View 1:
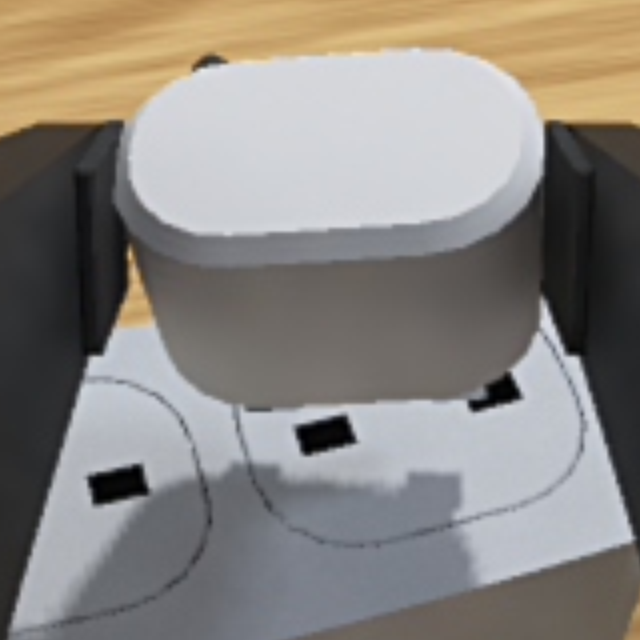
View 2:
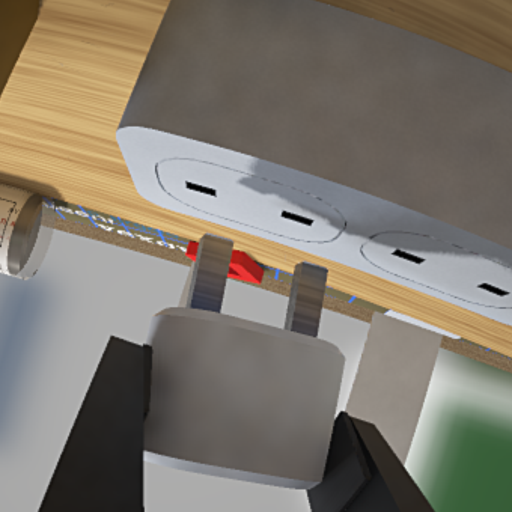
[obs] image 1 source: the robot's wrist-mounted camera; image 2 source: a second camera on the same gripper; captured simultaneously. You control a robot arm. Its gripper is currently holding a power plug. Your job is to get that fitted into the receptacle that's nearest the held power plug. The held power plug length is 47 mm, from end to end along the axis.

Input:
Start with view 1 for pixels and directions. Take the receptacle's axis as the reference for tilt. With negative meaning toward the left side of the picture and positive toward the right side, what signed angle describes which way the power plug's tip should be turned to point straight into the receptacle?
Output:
-6°
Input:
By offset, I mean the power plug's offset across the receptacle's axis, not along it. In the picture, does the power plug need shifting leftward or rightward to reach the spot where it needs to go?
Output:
It needs shifting rightward.
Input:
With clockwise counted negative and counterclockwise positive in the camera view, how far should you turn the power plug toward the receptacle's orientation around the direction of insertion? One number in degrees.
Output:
+17°
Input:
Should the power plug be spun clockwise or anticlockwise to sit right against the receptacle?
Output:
anticlockwise
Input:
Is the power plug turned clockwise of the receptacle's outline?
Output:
Yes.
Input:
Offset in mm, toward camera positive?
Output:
4.2 mm
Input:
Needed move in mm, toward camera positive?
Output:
-4.2 mm
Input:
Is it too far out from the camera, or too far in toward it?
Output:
Too far in toward the camera, 4.2 mm.
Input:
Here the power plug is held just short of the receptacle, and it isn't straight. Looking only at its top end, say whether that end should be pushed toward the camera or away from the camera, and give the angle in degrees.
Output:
Away from the camera, 4°
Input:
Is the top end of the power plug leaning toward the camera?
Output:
Yes
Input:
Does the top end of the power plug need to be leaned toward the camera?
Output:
No
